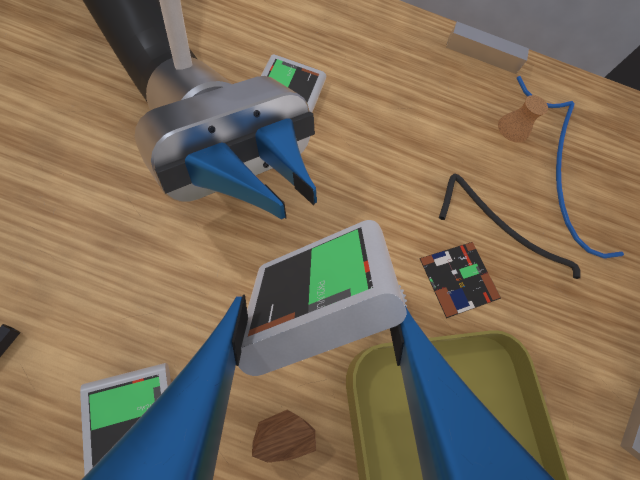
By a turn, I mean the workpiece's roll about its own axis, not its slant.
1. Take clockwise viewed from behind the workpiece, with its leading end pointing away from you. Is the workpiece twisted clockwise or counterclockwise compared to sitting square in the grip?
Counterclockwise

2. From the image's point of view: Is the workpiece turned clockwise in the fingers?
No

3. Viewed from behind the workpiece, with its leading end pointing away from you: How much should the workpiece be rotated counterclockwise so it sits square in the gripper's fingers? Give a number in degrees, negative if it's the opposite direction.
-26

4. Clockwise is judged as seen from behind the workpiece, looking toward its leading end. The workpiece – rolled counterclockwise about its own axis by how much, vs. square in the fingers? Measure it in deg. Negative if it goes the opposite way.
26
